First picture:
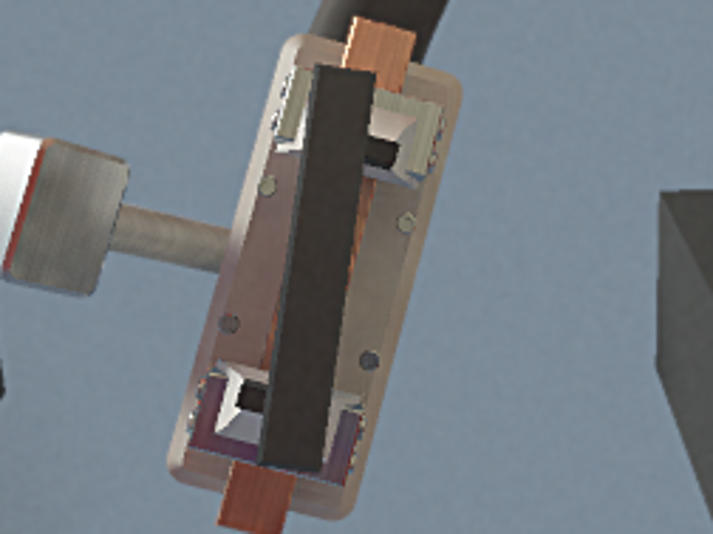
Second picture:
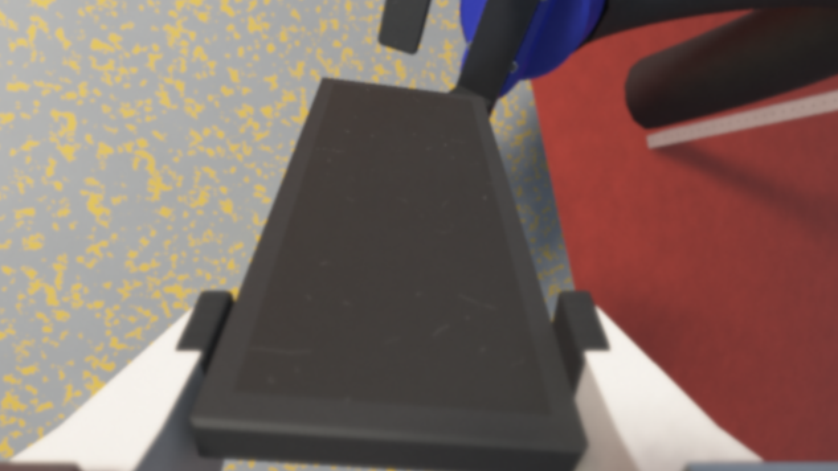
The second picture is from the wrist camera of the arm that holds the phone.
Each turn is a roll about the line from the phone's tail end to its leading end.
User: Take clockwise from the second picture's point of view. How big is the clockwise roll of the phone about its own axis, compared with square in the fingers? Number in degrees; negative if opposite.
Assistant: 7
